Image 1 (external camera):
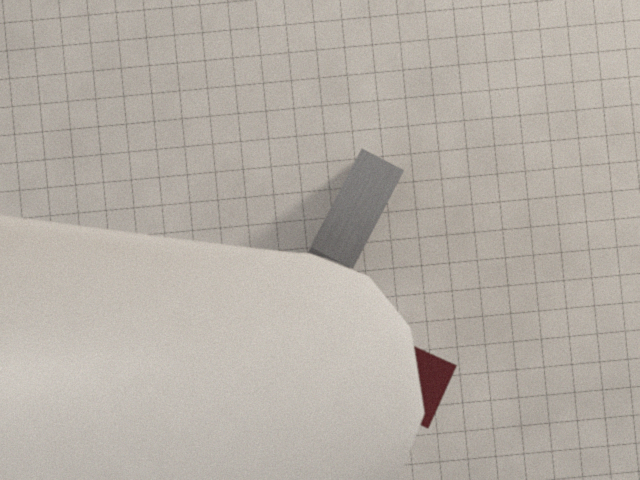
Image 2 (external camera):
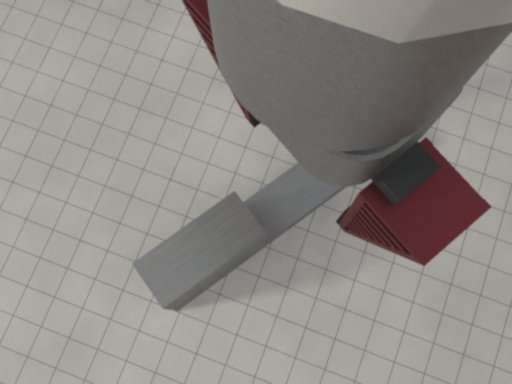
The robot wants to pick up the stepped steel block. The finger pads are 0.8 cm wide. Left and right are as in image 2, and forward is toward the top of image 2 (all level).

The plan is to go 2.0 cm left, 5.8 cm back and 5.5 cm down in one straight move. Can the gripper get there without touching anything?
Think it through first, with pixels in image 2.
Path of the gripper's tip: (300, 169) to (260, 292)
Height above the table: 5.8 cm to 0.2 cm
After 4.8 cm, a finger hits the stepped steel block at (232, 194).
Answer: No
